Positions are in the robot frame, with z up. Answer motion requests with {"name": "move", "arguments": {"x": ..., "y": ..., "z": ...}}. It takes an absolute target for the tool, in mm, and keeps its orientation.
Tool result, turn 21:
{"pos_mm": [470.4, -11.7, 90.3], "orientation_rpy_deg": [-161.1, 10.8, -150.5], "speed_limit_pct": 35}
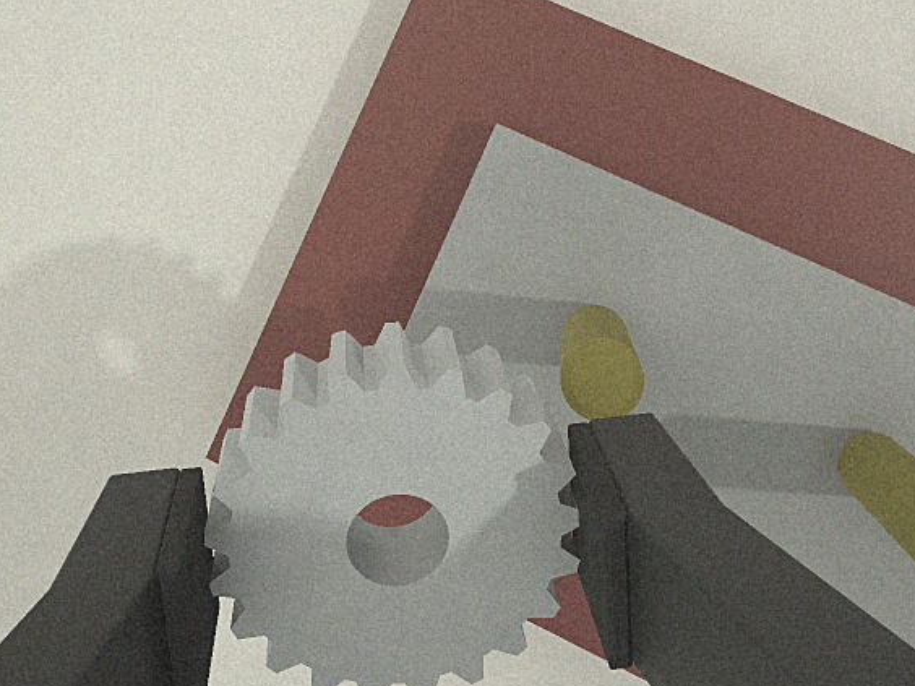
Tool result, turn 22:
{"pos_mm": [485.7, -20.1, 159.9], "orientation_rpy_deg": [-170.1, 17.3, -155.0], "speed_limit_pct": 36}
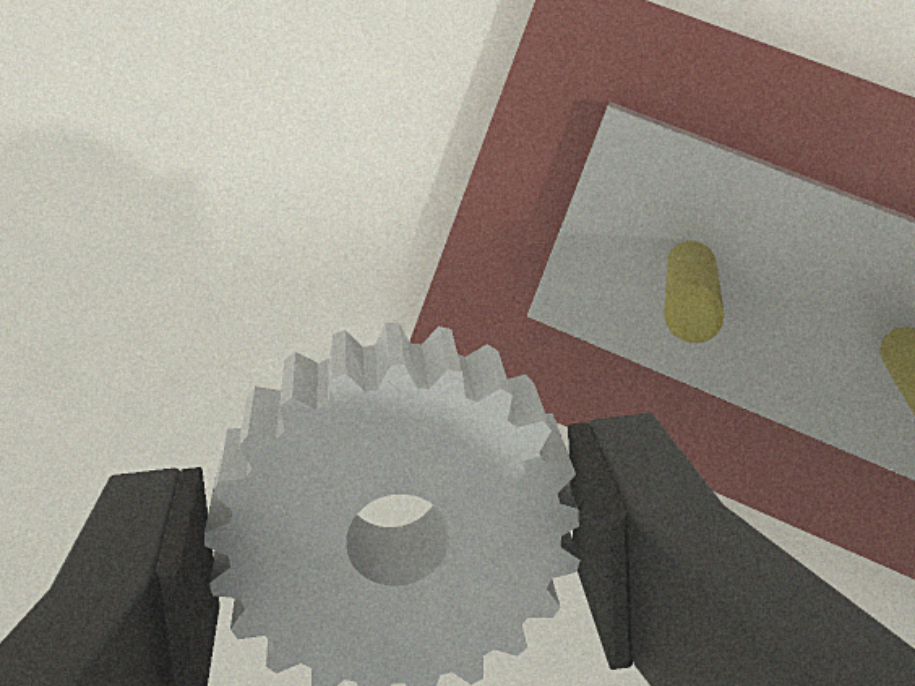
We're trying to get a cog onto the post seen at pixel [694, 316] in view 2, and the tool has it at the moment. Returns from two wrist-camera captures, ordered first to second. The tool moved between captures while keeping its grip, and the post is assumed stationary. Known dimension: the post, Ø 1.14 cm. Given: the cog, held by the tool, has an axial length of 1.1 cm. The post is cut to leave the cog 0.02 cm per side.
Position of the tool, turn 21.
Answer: [470.4, -11.7, 90.3]
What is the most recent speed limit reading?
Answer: 36%
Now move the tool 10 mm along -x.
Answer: {"name": "move", "arguments": {"x": 475.7, "y": -20.1, "z": 159.9}}
